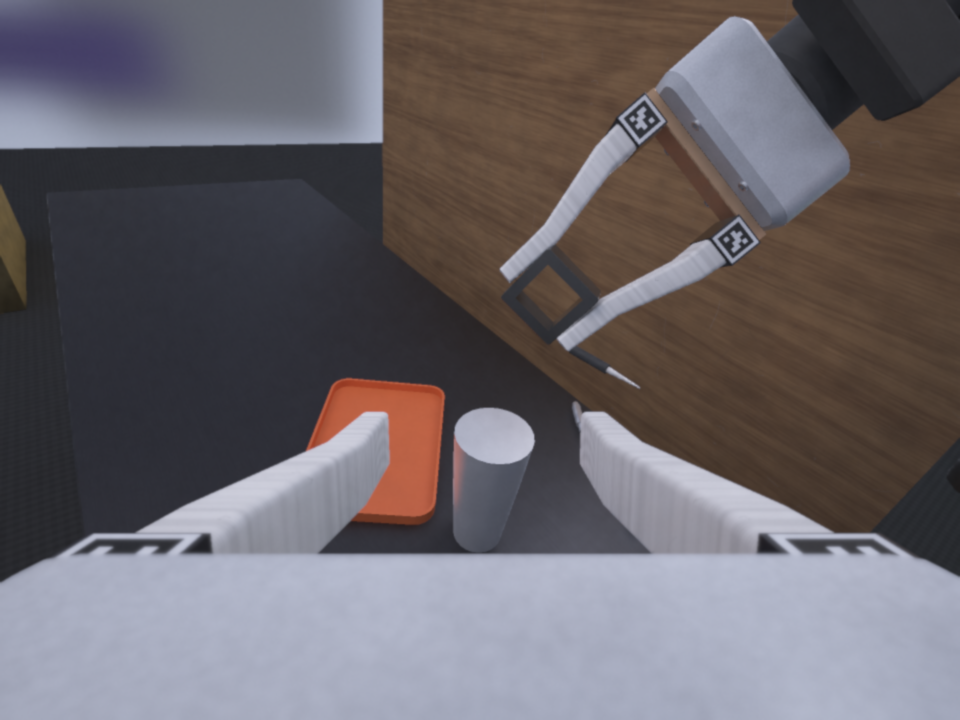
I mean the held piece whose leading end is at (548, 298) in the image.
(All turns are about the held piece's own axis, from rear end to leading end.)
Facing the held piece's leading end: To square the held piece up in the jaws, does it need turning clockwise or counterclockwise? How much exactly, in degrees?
clockwise, 4.6 degrees
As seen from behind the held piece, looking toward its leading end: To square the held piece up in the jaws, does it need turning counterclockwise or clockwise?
counterclockwise
